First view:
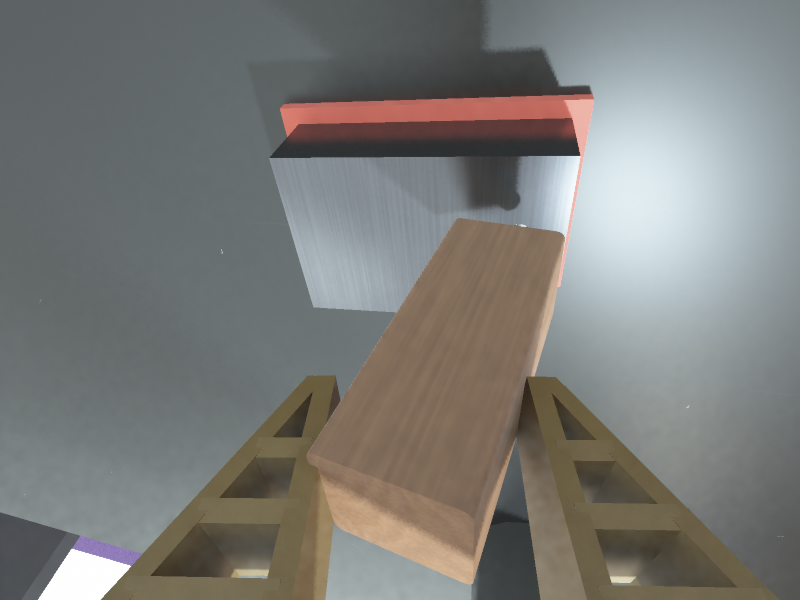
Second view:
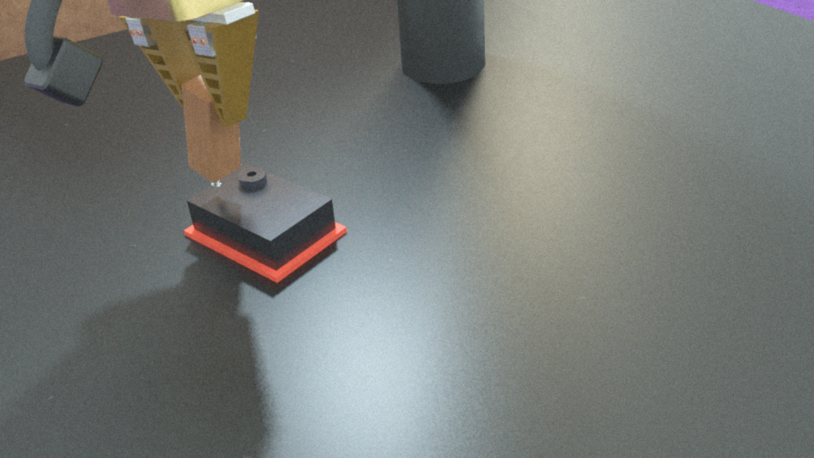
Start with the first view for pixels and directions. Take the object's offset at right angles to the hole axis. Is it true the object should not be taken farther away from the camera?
No
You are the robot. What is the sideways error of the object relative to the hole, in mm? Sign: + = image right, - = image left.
+9.1 mm
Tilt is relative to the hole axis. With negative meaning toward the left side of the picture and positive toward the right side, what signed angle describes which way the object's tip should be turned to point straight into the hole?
-13°
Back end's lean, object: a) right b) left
b
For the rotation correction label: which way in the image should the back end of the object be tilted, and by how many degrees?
Right, 13°
